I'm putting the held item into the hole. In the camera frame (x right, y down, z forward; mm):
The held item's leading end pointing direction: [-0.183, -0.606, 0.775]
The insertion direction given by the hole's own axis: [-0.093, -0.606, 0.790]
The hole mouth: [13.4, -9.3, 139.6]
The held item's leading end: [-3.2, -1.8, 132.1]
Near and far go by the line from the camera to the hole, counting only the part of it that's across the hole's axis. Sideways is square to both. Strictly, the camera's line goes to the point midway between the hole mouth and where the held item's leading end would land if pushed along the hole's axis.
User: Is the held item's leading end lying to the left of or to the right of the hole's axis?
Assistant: Left
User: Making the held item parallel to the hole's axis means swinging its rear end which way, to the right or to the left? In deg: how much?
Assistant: Left, 5°
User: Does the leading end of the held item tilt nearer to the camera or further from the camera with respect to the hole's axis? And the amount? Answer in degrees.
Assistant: Nearer, 1°
